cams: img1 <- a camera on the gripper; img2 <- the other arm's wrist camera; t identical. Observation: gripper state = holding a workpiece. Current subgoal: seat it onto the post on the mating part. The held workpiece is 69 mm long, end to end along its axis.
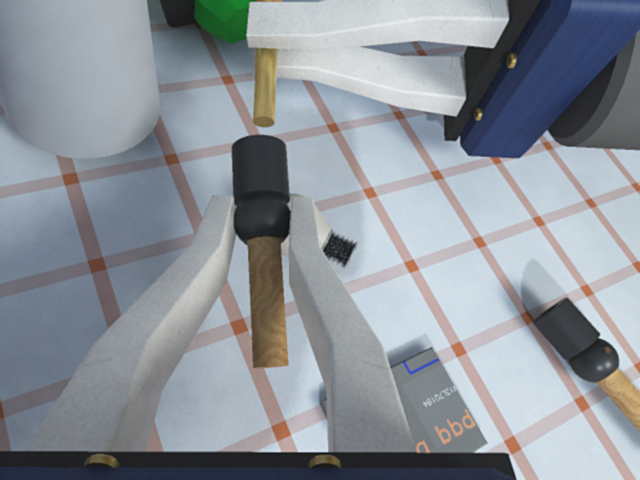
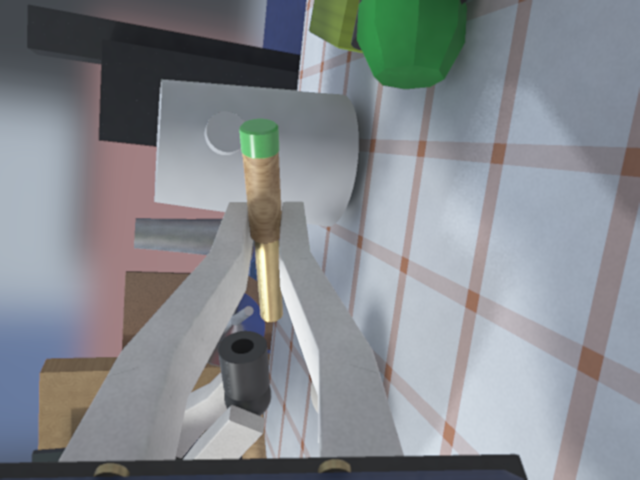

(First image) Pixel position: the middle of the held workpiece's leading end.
(259, 147)
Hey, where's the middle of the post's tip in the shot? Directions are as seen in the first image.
(263, 122)
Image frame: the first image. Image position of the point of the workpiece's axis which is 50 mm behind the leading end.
(267, 299)
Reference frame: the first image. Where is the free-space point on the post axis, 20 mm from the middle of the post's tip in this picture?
(261, 173)
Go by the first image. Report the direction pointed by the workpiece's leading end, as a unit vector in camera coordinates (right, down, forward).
[-0.08, -0.96, 0.27]
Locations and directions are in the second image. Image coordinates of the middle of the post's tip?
(272, 313)
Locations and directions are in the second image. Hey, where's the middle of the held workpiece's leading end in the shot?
(242, 346)
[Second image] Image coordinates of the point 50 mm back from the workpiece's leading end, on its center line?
(252, 438)
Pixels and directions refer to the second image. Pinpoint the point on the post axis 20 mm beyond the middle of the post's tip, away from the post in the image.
(274, 353)
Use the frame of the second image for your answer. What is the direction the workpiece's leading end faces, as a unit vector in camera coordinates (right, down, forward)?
[0.00, -0.86, -0.51]
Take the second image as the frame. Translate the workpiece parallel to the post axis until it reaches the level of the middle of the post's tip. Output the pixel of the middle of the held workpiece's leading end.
(238, 314)
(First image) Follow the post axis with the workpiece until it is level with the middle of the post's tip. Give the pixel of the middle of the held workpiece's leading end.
(261, 104)
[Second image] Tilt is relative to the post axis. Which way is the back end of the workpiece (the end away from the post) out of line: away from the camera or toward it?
Toward it
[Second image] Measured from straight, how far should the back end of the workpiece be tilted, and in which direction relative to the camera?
5°, away from the camera
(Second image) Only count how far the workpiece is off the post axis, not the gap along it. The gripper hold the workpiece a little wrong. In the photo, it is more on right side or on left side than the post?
Left side
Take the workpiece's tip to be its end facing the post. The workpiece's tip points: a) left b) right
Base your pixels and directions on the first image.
a
